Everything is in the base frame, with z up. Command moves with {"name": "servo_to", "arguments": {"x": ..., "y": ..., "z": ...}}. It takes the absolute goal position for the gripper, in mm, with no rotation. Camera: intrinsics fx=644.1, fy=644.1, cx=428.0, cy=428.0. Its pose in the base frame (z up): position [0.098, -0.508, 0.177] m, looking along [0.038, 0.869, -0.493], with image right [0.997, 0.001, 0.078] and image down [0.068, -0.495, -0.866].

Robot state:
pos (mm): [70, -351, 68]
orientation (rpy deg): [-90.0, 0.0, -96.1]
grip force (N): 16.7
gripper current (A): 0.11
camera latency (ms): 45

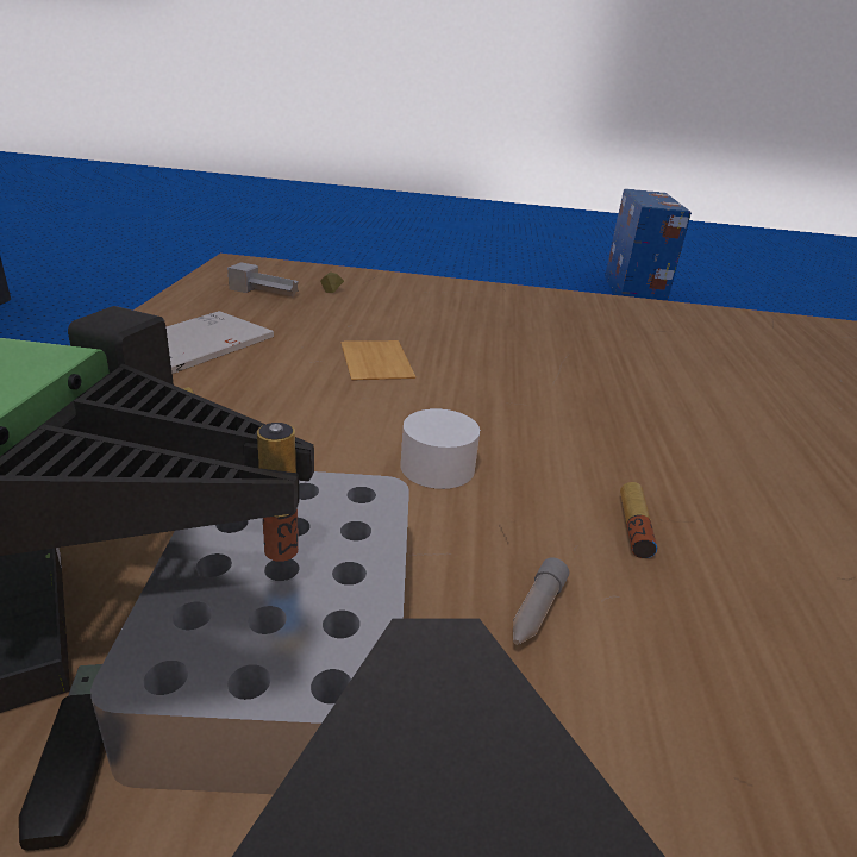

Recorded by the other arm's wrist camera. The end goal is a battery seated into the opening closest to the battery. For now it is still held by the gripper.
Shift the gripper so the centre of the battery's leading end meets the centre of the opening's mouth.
{"name": "servo_to", "arguments": {"x": 70, "y": -351, "z": 60}}

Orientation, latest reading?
[-90.0, 0.0, -96.1]
